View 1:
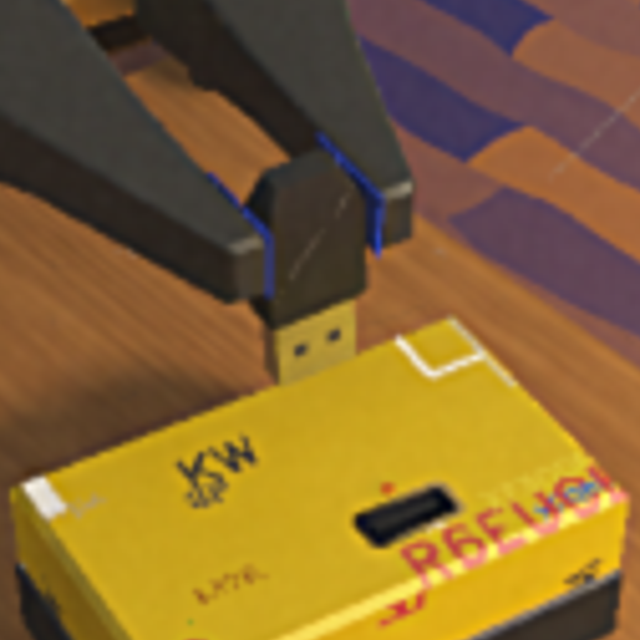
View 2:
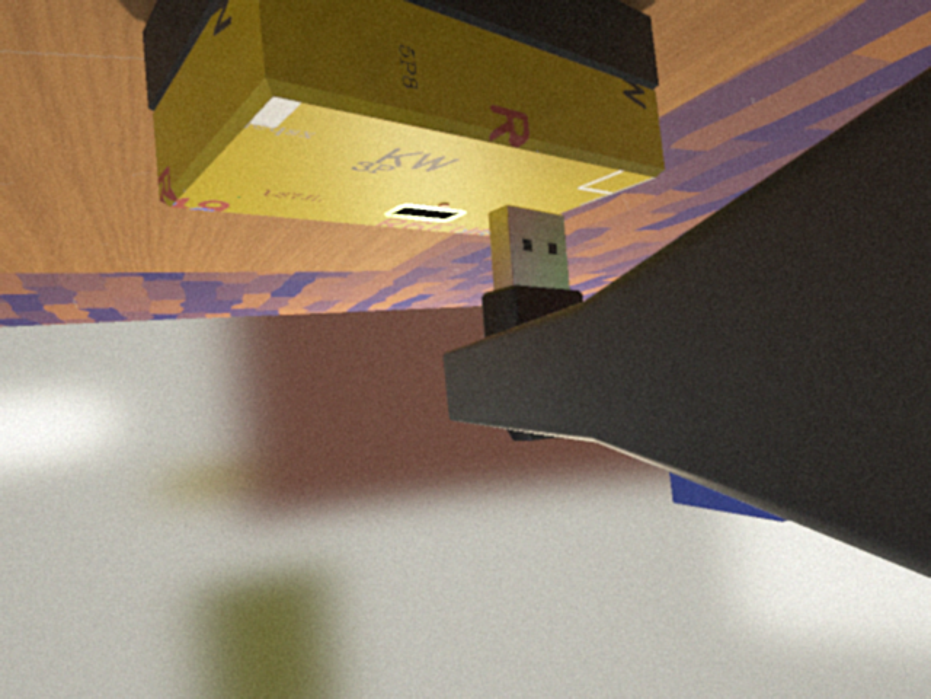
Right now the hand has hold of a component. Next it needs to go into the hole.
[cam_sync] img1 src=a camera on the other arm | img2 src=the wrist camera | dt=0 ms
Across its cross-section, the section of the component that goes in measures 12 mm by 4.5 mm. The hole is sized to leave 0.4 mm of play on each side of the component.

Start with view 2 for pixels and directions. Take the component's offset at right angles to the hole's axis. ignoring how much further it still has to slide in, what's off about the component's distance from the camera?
it's too close
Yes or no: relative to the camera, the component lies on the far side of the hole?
No
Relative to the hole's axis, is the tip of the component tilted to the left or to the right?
Right
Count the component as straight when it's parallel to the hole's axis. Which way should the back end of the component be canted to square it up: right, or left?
It should be canted right.
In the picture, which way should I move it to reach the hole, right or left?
left
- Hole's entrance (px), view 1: (409, 514)
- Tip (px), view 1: (310, 364)
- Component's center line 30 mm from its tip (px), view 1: (301, 192)
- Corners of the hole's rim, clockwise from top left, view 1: (357, 520), (438, 485), (460, 509), (378, 544)
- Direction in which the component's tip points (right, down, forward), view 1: [-0.01, 0.71, 0.71]
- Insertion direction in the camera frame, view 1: [-0.05, 0.72, 0.69]
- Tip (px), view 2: (526, 213)
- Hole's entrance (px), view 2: (426, 213)
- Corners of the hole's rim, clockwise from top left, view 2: (388, 214), (404, 205), (462, 212), (445, 219)
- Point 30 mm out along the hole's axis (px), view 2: (442, 376)
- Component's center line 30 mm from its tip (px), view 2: (542, 412)
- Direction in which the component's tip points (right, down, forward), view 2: [-0.07, -0.99, 0.08]
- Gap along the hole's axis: 7.1 mm
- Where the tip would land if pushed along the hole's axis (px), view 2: (521, 167)
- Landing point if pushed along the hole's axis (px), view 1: (310, 402)
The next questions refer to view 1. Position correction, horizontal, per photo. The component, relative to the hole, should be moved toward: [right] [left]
Right
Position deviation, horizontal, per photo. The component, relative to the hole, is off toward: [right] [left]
Left
